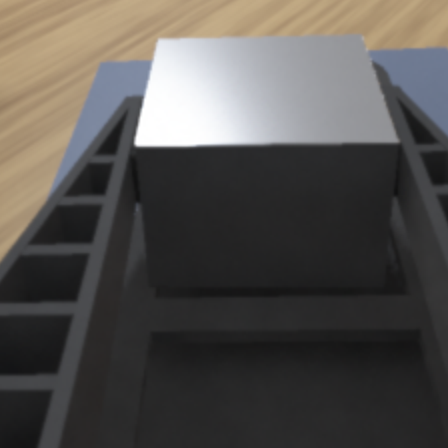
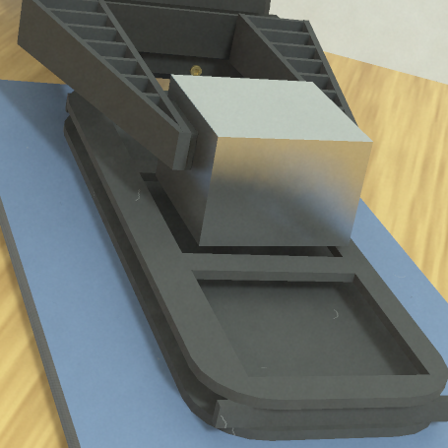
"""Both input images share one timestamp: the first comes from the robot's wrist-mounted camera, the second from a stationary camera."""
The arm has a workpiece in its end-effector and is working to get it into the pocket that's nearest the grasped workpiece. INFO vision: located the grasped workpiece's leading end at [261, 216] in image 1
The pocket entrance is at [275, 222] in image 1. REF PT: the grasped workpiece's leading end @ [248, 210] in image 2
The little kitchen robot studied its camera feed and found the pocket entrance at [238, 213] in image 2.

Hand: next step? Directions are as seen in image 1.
Shift the workpiece 4 mm right. Then push it straight in.
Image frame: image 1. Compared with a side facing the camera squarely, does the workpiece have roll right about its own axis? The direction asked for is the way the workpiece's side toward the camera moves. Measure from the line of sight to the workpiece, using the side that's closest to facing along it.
yes
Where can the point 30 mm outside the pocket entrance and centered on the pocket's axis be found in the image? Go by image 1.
[273, 116]
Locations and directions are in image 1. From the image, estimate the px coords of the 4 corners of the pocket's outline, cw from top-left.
[174, 166], [372, 161], [410, 295], [154, 298]
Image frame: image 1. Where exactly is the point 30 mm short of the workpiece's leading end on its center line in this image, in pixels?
[261, 112]
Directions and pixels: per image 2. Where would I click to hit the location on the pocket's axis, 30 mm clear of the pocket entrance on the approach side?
[256, 133]
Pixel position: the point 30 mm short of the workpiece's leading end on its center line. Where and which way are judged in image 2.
[264, 128]
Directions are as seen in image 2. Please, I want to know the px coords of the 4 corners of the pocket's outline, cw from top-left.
[139, 172], [285, 179], [343, 257], [182, 253]
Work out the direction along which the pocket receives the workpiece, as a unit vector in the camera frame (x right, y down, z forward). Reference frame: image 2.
[-0.20, 0.86, 0.47]
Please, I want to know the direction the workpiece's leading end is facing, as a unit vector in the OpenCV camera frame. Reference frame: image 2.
[-0.17, 0.87, 0.46]
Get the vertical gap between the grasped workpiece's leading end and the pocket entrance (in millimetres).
2 mm
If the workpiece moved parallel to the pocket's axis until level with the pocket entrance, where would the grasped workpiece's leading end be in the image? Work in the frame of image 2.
[247, 214]
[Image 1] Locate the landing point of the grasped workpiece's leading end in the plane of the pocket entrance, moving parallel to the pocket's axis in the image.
[261, 221]
